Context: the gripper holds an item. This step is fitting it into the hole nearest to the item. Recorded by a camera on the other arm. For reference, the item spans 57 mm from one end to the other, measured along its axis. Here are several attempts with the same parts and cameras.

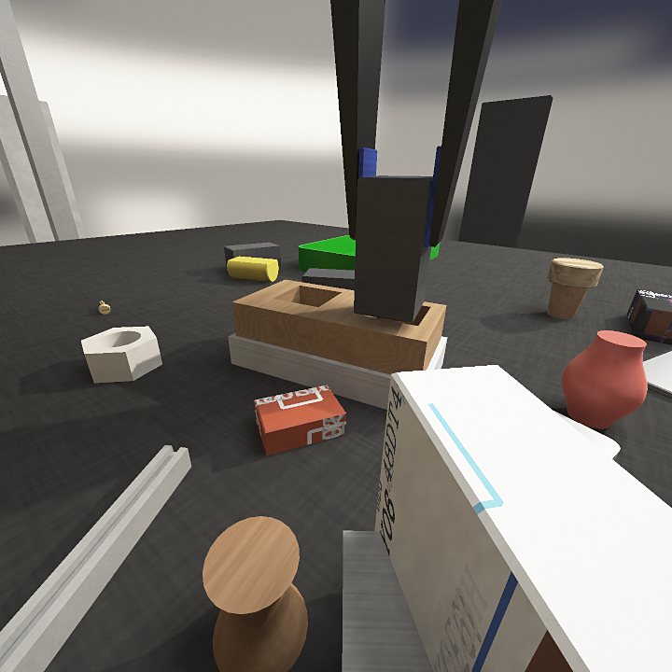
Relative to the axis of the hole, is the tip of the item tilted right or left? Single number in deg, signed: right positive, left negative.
1
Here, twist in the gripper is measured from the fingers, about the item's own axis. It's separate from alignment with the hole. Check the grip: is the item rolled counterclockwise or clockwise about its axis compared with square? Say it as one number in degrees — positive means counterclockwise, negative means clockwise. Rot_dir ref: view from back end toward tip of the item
0
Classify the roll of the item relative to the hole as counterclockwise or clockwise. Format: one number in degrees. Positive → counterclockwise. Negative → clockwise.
2
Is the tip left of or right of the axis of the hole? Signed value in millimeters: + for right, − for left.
-3.1

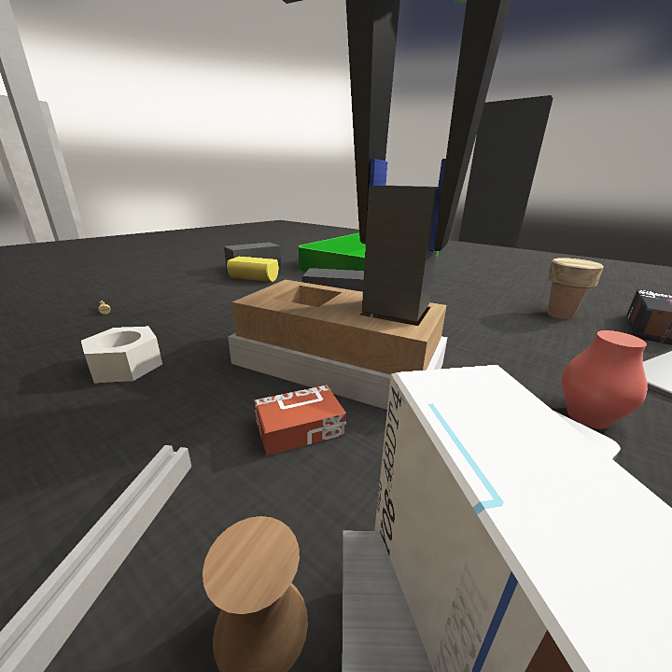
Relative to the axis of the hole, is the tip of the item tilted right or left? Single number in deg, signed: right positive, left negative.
0
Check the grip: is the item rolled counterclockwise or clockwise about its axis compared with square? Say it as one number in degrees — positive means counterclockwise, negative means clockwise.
0
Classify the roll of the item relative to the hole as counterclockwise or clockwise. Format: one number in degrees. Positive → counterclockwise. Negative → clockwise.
0
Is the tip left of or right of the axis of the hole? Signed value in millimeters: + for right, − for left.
0.0

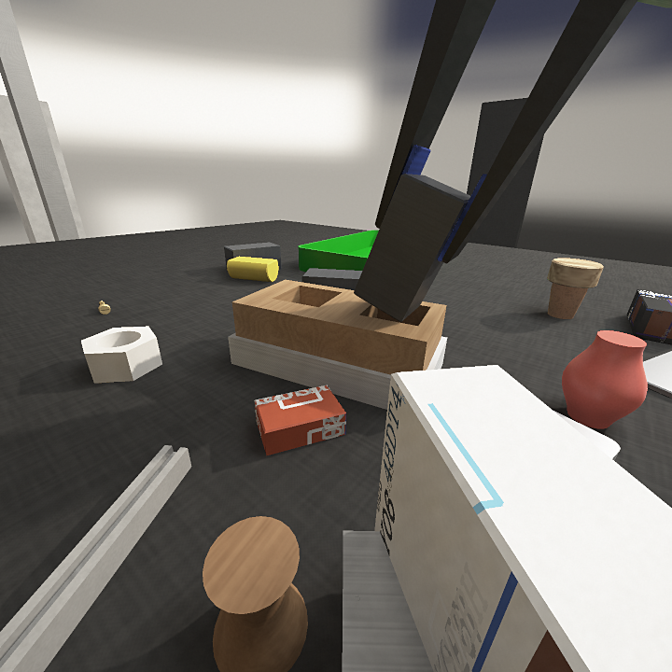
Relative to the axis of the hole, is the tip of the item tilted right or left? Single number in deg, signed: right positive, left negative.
-19
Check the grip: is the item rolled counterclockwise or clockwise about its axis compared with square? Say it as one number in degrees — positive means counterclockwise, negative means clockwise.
0
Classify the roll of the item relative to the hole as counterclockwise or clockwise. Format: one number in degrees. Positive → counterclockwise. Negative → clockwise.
-5
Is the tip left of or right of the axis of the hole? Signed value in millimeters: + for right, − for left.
-4.9

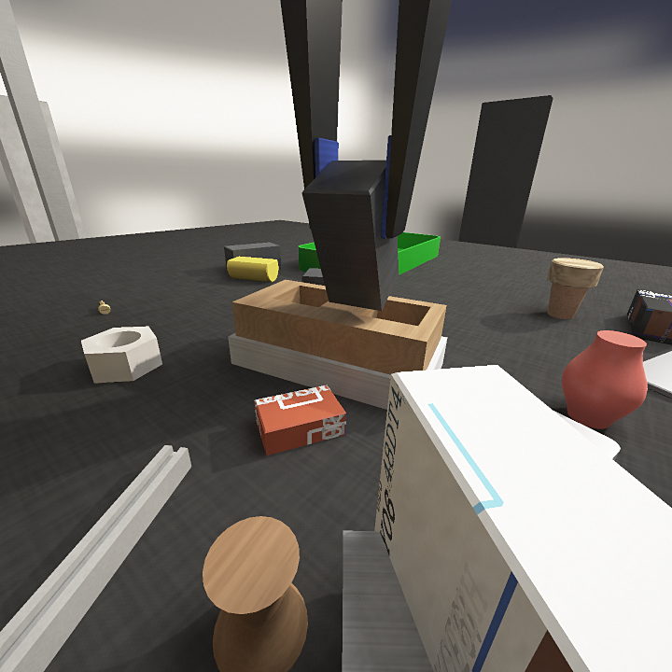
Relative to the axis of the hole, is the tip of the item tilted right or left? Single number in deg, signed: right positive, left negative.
8
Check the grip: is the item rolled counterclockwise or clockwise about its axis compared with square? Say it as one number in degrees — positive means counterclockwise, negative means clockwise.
0
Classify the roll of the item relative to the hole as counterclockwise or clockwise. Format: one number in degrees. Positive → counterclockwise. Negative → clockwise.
0
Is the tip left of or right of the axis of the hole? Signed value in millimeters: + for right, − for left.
-16.6
